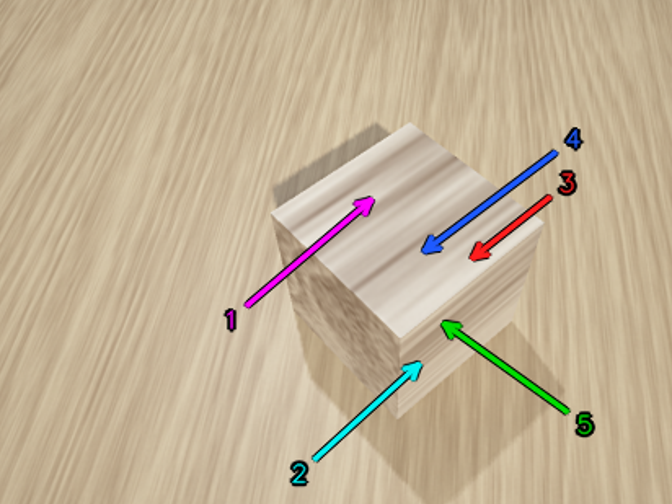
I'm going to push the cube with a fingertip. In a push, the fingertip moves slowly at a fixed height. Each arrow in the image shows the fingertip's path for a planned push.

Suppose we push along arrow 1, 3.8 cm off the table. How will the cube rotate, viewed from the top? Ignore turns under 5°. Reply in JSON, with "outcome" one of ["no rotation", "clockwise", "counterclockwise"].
{"outcome": "clockwise"}
